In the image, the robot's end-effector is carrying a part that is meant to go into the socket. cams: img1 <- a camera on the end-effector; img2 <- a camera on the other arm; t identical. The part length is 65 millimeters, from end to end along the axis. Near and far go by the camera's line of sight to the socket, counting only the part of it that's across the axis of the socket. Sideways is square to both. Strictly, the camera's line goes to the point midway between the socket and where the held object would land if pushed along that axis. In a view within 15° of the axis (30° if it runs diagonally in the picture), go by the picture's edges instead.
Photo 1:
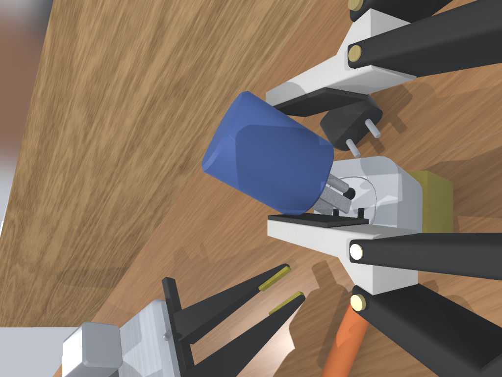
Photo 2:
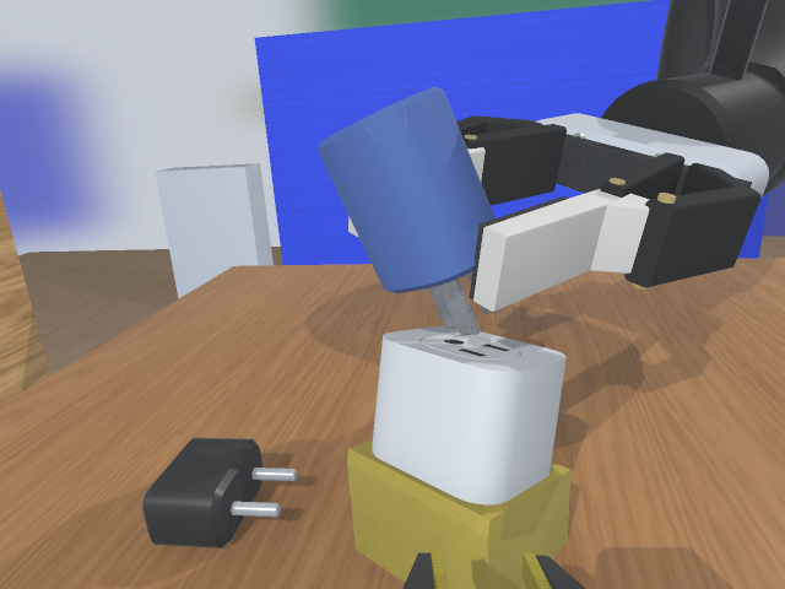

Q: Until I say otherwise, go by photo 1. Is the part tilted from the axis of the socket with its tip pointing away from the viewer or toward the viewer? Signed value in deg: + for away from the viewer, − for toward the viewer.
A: -30
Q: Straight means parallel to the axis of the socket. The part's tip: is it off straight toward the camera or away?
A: Toward, by 30°.
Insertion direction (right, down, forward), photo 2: [-0.10, 0.99, 0.14]
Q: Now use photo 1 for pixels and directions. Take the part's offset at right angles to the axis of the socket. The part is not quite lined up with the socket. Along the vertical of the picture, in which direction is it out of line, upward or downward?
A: Upward
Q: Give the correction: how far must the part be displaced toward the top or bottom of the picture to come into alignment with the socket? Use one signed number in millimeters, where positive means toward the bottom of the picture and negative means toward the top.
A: +1.5 mm
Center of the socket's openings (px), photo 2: (469, 346)
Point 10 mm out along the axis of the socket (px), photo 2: (473, 312)
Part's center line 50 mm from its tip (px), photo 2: (399, 166)
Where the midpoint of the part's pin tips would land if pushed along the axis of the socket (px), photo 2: (466, 344)
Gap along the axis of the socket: 6.2 mm
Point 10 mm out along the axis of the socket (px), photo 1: (338, 201)
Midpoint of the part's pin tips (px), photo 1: (343, 200)
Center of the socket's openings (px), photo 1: (348, 206)
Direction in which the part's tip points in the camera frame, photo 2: [0.41, 0.88, 0.24]
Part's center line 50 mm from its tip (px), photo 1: (251, 146)
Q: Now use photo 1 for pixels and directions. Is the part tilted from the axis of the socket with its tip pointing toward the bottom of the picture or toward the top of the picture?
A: Down
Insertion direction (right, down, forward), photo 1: [0.66, 0.23, 0.72]
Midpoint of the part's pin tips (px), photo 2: (468, 324)
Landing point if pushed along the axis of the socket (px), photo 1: (349, 202)
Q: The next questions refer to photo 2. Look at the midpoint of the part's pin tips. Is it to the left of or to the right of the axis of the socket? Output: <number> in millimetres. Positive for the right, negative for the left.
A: -1.2
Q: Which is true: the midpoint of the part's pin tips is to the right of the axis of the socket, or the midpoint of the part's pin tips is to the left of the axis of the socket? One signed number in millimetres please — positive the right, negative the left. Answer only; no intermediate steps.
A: -1.2
